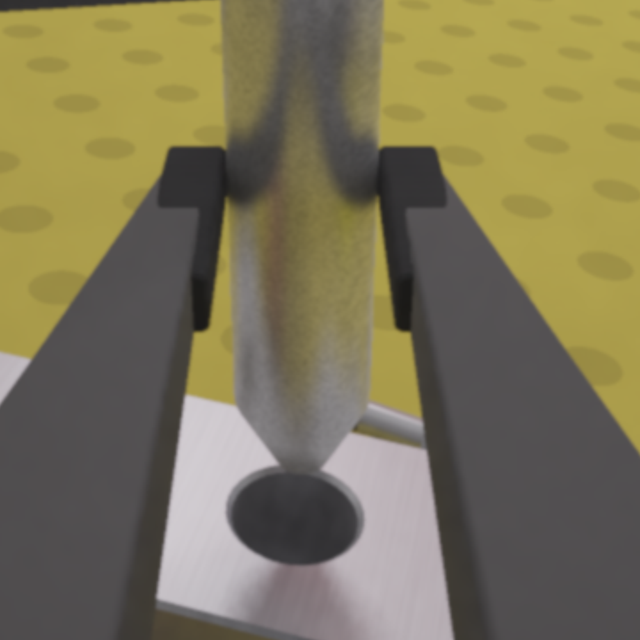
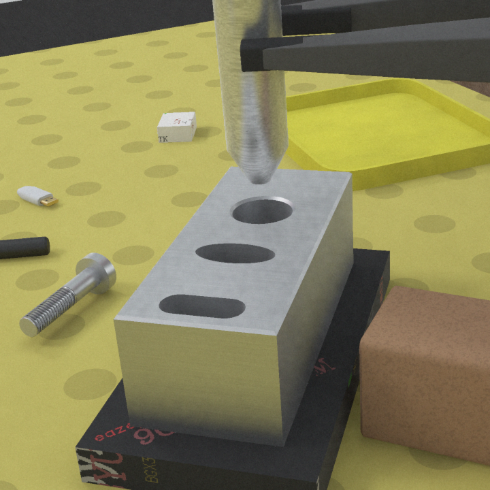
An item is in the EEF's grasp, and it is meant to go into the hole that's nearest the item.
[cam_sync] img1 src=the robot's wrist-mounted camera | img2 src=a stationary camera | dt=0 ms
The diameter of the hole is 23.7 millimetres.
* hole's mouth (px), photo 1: (295, 512)
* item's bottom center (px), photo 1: (302, 457)
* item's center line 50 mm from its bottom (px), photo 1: (302, 211)
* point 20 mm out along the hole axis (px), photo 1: (305, 427)
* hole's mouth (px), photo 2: (262, 209)
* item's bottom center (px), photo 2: (260, 178)
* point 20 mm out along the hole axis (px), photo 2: (259, 162)
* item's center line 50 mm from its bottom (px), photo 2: (250, 55)
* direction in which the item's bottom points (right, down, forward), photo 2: [0.07, 0.84, 0.54]
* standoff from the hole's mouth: 13.2 mm
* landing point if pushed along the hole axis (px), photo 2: (262, 209)
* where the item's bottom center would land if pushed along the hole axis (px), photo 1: (295, 511)

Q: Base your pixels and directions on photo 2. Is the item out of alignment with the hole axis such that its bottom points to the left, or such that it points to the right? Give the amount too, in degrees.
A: 0 degrees

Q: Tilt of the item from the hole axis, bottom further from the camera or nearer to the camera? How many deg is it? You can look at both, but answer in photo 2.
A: further, 5 degrees

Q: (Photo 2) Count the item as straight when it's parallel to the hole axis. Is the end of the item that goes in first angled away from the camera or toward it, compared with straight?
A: away
